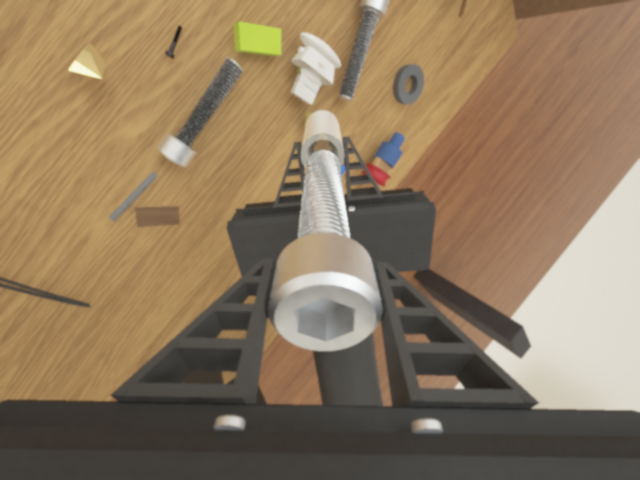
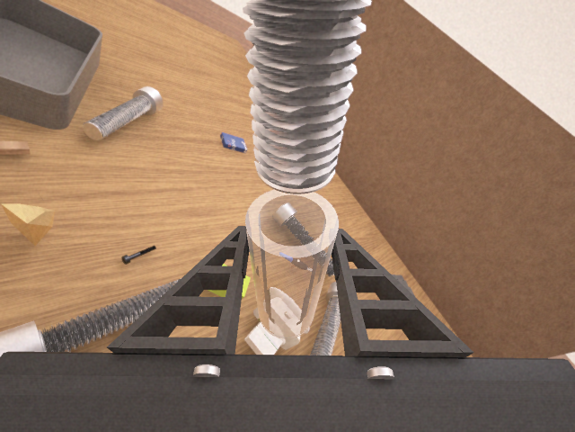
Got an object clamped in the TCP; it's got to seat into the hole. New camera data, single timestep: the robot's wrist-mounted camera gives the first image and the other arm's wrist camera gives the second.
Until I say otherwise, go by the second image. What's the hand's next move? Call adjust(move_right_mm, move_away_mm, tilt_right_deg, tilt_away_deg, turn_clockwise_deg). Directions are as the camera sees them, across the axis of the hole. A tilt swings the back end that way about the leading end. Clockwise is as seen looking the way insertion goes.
adjust(0.0, 0.0, 0, 0, 0)
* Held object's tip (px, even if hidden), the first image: (322, 166)
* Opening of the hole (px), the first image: (322, 155)
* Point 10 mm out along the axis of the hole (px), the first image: (322, 161)
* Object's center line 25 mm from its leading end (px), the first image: (323, 183)
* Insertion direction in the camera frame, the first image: [0.00, -0.58, 0.82]
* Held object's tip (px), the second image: (295, 169)
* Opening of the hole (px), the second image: (292, 218)
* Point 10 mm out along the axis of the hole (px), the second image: (293, 194)
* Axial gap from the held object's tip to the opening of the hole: 19 mm
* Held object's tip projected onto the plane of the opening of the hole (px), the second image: (292, 218)
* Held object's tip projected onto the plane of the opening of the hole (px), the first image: (322, 155)
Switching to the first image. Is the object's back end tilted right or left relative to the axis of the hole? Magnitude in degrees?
0°
